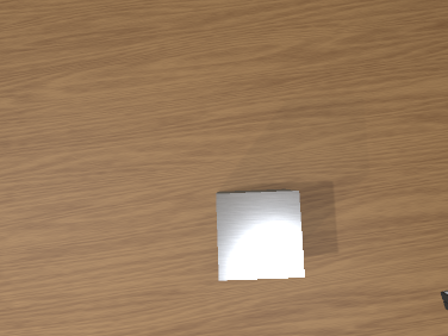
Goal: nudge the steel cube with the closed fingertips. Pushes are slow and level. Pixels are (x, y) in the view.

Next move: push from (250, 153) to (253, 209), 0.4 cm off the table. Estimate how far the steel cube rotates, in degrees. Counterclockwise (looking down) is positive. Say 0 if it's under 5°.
0
